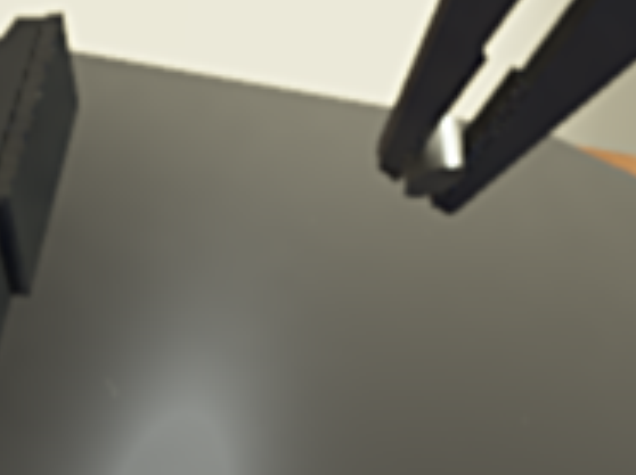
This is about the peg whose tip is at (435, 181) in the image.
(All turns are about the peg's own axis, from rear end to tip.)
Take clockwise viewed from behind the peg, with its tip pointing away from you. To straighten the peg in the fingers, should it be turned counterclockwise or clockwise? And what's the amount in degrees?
clockwise, 31°
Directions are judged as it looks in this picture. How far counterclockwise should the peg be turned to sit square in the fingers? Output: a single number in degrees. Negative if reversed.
31
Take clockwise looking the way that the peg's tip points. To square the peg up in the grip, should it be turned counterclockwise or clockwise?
clockwise
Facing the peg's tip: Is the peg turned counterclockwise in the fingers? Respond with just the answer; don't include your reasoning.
no
